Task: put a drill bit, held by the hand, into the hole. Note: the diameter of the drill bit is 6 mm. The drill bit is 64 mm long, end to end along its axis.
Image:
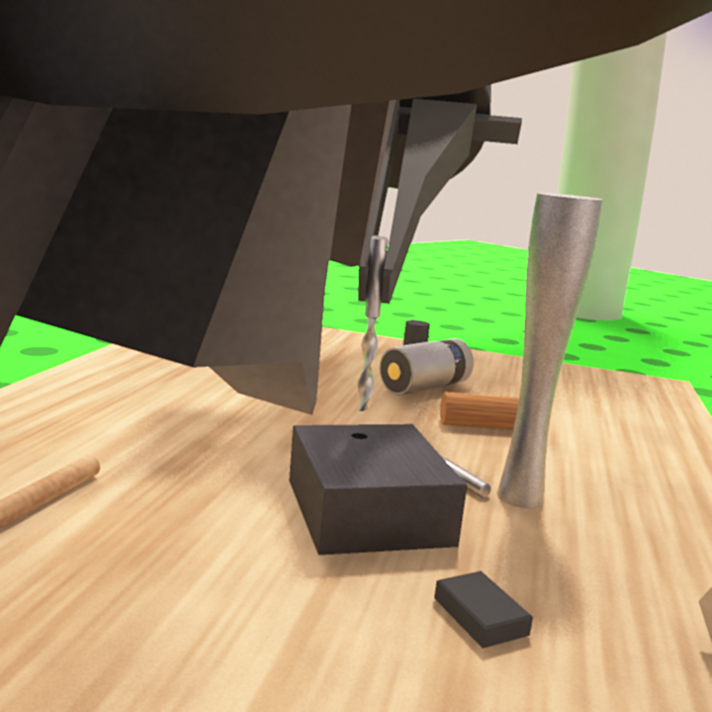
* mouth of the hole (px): [359, 436]
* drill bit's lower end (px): [363, 409]
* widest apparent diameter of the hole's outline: 17 px
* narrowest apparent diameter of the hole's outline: 6 px
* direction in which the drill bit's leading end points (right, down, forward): [-0.09, 0.96, 0.27]
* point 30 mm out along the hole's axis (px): [366, 358]
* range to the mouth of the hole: 27.8 cm
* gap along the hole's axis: 10 mm
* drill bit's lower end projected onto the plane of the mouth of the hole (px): [360, 433]
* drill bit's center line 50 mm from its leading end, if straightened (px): [376, 276]
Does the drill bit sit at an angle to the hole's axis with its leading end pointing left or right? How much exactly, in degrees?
0 degrees
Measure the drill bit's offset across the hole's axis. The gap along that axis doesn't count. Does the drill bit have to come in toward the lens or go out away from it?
in
